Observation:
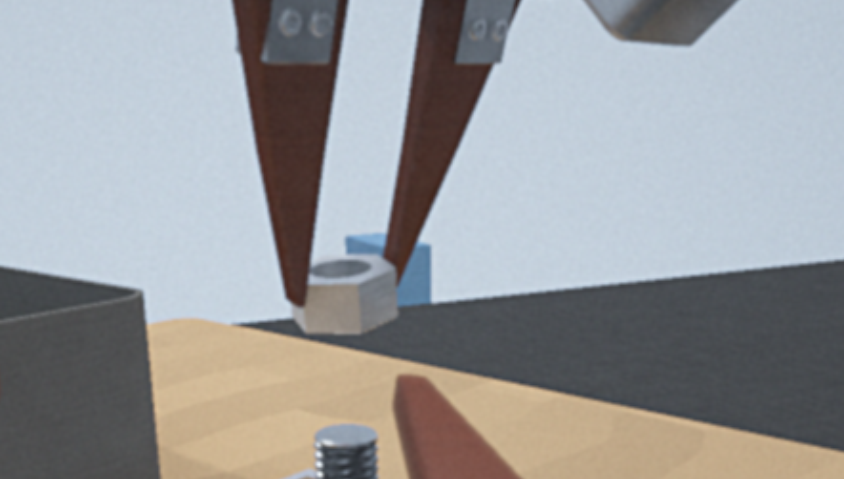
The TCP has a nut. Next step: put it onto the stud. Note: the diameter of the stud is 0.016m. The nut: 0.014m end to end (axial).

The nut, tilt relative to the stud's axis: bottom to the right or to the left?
Right

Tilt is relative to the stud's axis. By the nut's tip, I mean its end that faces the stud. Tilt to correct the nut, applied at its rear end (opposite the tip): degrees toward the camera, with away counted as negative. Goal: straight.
-8°

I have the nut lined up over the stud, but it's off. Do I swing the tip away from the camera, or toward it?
Toward the camera.

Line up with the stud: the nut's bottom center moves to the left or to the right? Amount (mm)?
Left, 0.5 mm

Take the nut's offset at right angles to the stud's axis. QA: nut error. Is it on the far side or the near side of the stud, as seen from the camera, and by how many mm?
Far side, 36.0 mm

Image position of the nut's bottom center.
(344, 316)

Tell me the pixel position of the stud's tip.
(345, 433)

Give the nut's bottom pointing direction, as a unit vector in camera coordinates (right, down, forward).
[0.09, 0.90, 0.42]

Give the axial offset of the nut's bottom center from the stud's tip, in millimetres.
21.2 mm

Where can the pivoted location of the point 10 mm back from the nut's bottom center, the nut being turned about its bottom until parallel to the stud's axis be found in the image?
(342, 280)

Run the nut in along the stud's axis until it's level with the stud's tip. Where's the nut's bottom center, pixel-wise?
(346, 391)
